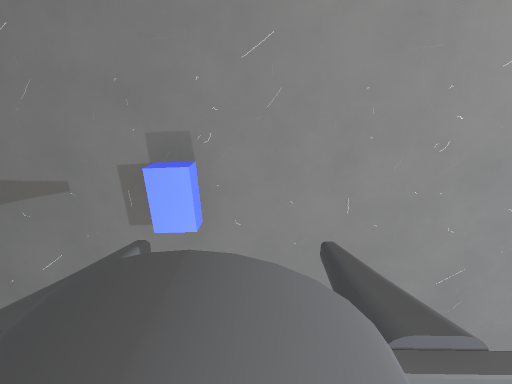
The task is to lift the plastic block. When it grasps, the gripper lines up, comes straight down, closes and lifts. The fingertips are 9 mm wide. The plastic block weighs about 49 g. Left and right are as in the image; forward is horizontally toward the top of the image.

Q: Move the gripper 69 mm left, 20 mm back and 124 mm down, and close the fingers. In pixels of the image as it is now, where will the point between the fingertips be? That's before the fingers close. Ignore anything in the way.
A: (172, 195)

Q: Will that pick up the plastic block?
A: Yes.
